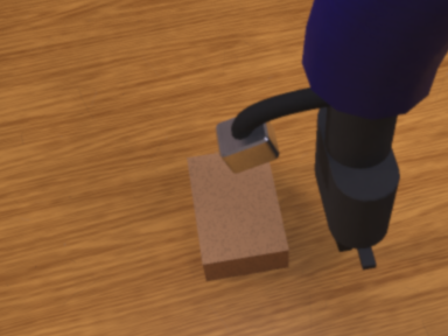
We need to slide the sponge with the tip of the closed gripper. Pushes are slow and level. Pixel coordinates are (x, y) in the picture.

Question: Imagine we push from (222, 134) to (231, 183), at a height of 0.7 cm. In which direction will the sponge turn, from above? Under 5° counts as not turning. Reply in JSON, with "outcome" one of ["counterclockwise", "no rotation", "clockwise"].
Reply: {"outcome": "no rotation"}
